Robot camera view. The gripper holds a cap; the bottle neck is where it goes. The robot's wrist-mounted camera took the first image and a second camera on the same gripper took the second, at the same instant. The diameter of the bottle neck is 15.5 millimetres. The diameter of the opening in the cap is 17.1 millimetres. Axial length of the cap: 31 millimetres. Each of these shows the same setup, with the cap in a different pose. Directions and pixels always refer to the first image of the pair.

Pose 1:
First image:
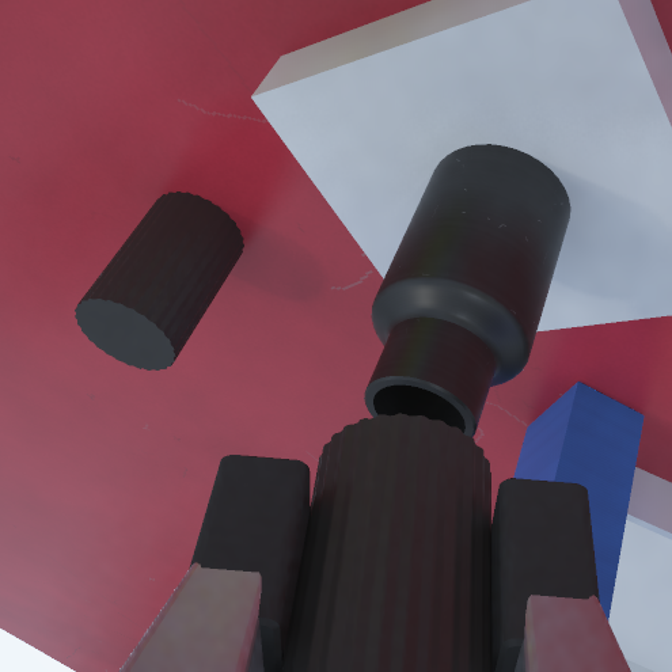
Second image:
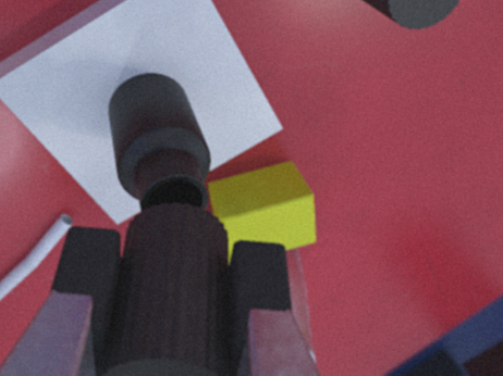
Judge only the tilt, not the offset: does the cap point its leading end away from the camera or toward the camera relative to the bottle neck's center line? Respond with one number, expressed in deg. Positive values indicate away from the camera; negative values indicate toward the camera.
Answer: +11
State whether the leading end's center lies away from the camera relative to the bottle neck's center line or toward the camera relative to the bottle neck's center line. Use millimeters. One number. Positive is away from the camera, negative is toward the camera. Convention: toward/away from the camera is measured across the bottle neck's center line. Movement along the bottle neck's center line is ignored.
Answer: -1.5
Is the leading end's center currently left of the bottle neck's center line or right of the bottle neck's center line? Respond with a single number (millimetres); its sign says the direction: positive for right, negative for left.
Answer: +0.8
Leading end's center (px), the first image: [404, 471]
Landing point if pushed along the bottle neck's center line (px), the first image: [427, 411]

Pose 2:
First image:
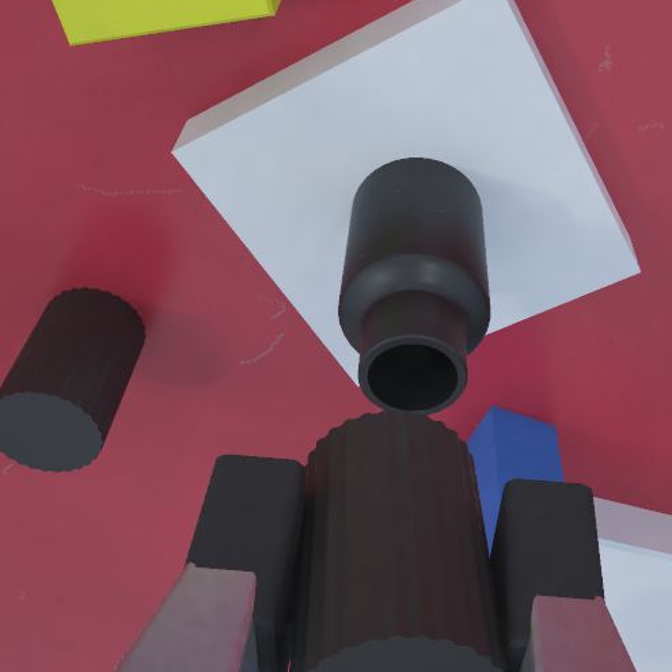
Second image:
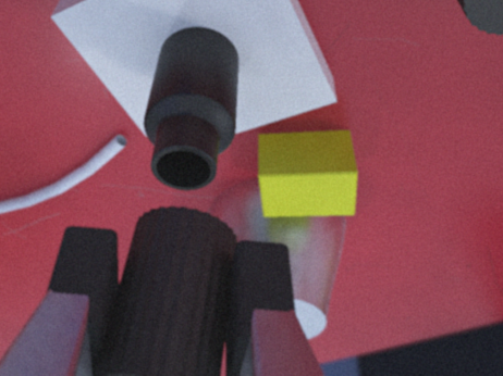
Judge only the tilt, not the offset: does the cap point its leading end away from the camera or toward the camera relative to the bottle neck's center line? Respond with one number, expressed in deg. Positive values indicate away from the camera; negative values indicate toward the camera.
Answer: +5
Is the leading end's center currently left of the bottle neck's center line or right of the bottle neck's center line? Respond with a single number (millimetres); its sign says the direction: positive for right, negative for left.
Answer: -2.5
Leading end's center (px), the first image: [389, 477]
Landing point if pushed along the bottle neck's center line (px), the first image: [394, 378]

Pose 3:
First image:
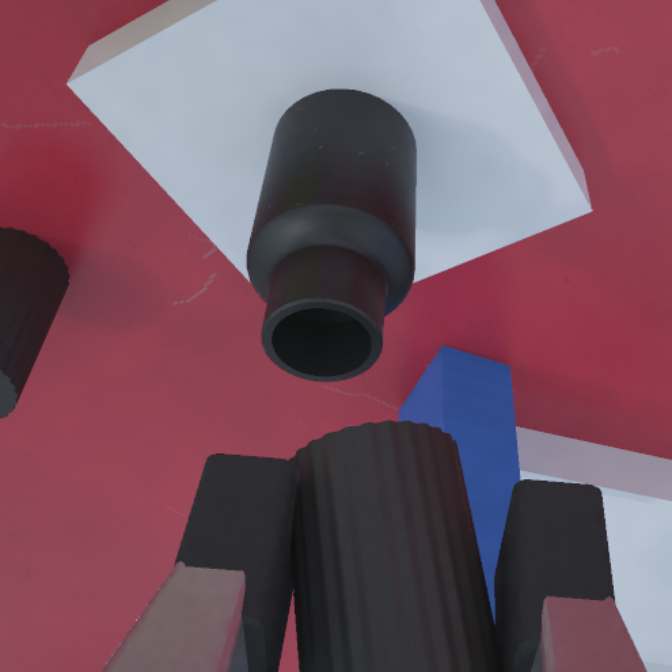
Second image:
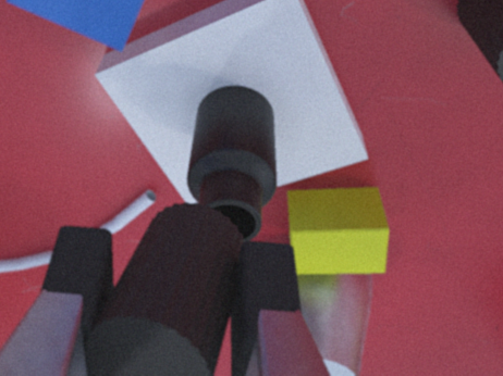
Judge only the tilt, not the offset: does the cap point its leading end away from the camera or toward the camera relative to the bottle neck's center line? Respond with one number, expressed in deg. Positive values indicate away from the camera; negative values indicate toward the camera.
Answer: -9
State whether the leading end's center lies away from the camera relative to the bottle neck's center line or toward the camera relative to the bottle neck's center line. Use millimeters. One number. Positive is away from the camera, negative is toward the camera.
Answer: +6.4
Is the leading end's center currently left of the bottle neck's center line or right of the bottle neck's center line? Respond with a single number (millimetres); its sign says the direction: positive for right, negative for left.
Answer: +7.5
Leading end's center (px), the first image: [372, 464]
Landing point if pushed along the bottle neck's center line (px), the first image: [377, 380]

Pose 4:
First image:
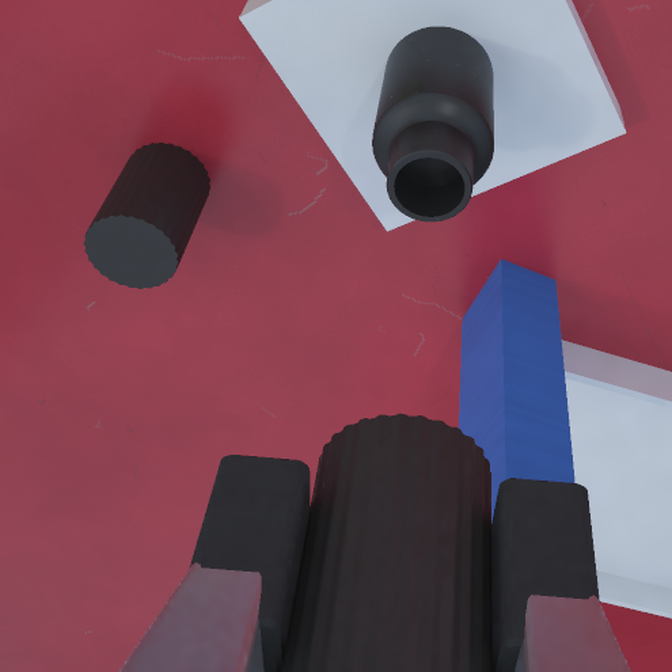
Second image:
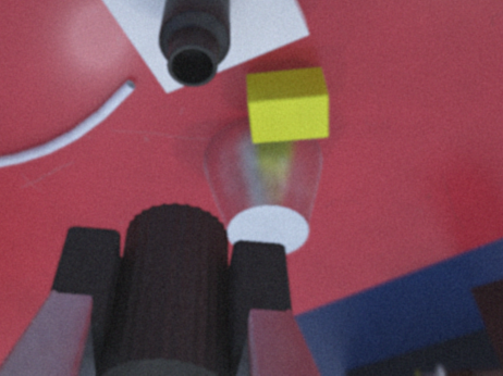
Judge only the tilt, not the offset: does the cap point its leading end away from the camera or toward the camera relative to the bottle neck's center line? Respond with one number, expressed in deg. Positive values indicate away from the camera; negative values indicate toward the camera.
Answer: 0
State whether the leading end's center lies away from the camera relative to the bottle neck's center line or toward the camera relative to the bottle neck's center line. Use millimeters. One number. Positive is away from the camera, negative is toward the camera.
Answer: -0.4
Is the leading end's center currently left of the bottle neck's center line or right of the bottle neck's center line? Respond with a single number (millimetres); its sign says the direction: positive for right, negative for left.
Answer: 0.0
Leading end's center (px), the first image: [404, 471]
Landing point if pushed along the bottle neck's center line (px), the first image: [429, 186]

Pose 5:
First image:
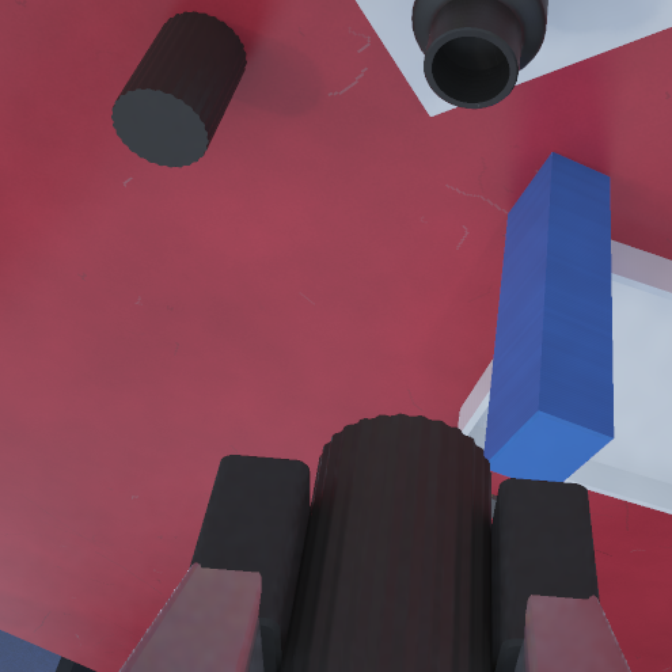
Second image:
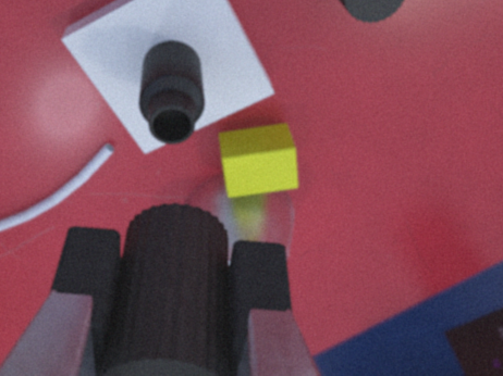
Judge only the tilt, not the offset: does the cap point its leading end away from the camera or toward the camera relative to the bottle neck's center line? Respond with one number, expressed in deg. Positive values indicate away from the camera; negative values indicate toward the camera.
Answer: +8
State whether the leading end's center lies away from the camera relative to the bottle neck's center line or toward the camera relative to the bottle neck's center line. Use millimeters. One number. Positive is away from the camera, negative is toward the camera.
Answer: +14.6
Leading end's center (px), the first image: [404, 471]
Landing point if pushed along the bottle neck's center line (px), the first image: [460, 141]
